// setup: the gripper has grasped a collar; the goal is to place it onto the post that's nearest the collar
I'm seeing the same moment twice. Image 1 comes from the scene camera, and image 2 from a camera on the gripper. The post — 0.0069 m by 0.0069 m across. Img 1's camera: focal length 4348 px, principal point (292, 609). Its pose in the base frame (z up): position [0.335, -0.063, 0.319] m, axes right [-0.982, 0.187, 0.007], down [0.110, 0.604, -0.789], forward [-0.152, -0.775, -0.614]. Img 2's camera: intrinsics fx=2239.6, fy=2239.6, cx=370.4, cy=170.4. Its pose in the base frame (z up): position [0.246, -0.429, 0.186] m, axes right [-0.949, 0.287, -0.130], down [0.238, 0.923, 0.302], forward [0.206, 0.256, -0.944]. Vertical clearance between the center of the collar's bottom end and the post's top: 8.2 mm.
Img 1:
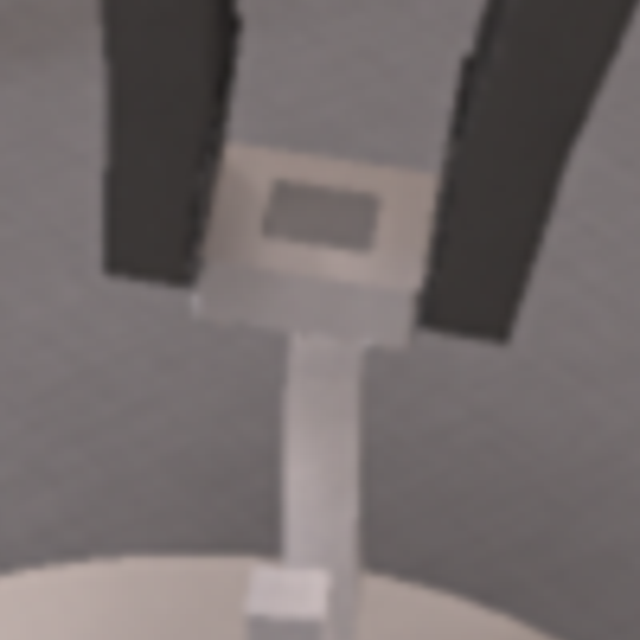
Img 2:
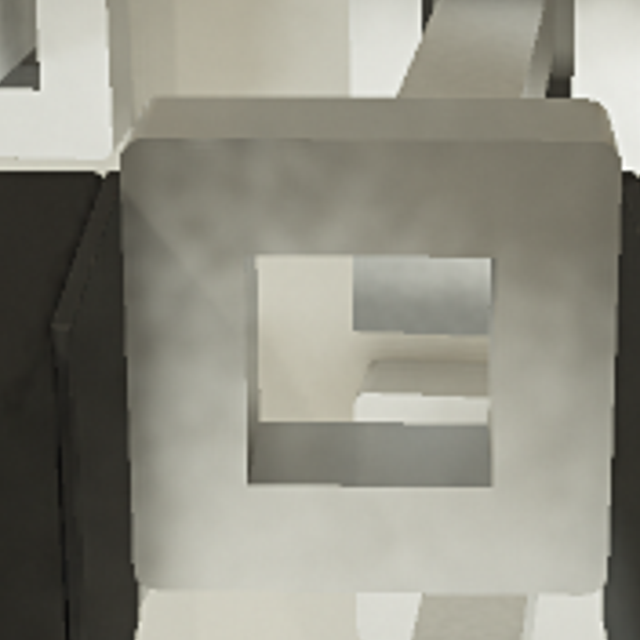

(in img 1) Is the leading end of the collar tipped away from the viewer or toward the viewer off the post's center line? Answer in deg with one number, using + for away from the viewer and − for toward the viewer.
0.2
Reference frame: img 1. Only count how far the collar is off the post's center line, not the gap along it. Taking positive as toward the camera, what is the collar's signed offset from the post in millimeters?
-1 mm
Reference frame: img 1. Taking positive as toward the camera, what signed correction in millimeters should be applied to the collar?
+1 mm
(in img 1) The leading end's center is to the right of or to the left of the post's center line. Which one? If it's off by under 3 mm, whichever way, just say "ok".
ok
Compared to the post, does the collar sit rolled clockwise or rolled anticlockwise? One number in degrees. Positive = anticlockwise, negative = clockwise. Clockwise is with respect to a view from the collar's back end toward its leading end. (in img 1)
-0.6
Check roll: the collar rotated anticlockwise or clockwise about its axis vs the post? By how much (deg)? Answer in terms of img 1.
Clockwise, 0.6°
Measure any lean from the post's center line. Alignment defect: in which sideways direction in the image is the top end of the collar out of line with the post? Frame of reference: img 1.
Right
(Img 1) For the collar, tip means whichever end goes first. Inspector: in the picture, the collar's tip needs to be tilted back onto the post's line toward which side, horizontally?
Right
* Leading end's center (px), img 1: (313, 276)
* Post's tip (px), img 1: (326, 353)
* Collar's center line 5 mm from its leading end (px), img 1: (319, 231)
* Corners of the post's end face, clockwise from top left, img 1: (293, 330), (365, 334), (359, 376), (286, 371)
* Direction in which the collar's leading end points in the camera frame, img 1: [-0.11, 0.78, 0.61]
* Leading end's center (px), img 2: (373, 315)
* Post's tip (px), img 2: (423, 267)
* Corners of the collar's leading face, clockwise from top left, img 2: (139, 93), (610, 96), (595, 525), (152, 520)
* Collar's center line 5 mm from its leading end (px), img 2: (370, 358)
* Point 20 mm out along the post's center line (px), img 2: (369, 440)
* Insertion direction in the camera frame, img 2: [0.13, -0.30, 0.94]
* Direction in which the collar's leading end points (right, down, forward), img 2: [0.02, -0.30, 0.95]
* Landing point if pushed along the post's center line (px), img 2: (395, 253)
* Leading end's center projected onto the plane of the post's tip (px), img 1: (312, 348)
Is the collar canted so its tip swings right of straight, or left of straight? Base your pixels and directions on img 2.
Left
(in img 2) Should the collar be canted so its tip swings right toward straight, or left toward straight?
Right
